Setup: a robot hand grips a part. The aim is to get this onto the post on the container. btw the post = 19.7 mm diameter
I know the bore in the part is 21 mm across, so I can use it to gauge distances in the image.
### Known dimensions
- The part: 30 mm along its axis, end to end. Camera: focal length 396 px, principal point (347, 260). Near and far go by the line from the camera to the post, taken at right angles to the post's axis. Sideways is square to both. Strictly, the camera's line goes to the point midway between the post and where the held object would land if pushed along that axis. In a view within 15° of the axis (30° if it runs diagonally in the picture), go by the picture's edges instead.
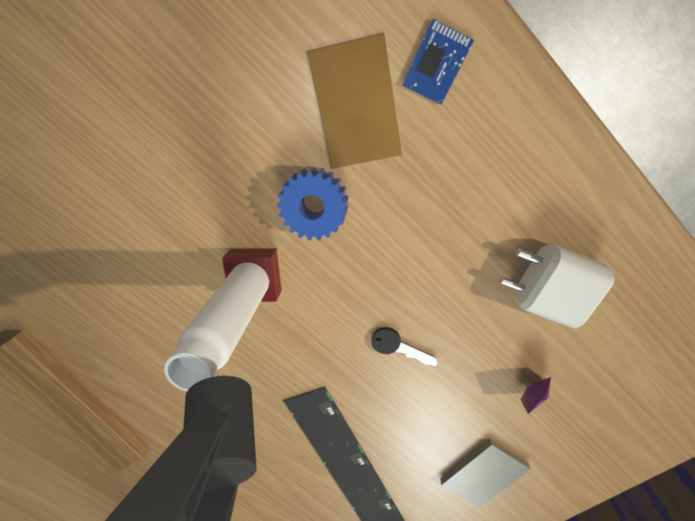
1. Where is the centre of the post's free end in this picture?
(187, 373)
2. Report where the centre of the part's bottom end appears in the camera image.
(219, 393)
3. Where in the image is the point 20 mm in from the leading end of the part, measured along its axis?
(219, 444)
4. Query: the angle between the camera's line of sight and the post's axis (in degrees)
46
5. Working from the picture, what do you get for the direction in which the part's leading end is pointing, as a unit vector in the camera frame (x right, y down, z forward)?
[-0.23, -0.65, 0.72]
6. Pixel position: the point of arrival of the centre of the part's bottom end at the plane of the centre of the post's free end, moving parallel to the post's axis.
(226, 379)
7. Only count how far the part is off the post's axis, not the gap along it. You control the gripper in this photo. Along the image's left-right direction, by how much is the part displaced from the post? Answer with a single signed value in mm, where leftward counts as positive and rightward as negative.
-14.8 mm
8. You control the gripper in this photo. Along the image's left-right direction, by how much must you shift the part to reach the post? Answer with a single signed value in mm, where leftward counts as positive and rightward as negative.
+14.8 mm
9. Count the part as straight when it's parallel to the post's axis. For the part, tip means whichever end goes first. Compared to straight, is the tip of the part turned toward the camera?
Yes
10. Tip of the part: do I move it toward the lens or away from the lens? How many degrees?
Away from the lens, 7°
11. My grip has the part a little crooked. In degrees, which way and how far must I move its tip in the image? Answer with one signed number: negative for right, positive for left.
-25°
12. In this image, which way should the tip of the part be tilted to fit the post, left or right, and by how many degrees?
Right, 25 degrees
